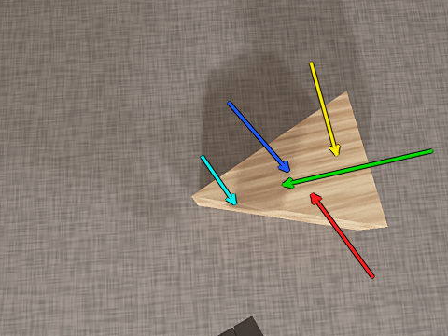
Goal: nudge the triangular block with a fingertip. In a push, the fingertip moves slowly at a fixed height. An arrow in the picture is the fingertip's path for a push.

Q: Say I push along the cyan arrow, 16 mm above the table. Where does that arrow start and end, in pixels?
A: From [202, 157] to [234, 203]

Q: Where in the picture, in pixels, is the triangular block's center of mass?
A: [301, 177]

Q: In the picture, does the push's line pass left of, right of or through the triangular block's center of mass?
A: Left of it

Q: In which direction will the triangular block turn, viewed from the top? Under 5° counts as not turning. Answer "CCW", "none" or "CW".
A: CCW
